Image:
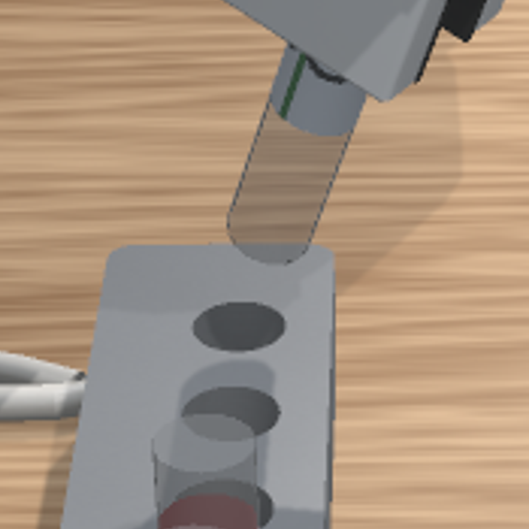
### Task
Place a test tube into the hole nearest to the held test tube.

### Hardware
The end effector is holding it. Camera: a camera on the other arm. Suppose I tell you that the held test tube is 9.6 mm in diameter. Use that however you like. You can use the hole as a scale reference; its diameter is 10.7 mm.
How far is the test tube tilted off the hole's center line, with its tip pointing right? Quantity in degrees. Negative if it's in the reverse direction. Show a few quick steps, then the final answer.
Tip at (265, 238)
20 mm back along its center line: (318, 93)
If it were straight, that would be at (260, 69)
The difference has a component of 56.5 px right
At about 9.55 px/mm, that's 56.5 / 9.55 = 5.9 mm
Its back end leans asin(5.9 / 20) = 17° that way, so its tip points left
=> -17
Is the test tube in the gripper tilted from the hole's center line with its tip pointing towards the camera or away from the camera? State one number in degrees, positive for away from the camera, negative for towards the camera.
11
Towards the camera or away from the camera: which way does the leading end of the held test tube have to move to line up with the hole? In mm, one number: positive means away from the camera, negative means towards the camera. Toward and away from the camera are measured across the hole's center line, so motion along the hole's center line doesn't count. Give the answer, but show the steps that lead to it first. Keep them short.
Tip at (265, 238), hole at (239, 326)
Gap along the axis ≈ 11.3 mm
Pushed straight in, it lands at (268, 326)
Its miss has a component of 1.0 px towards the camera
Scale that way ≈ 4.69 px/mm
Offset = 1.0 / 4.69 = 0.2 mm
=> 0.2
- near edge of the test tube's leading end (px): (264, 263)
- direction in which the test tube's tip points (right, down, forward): [-0.26, 0.60, 0.76]
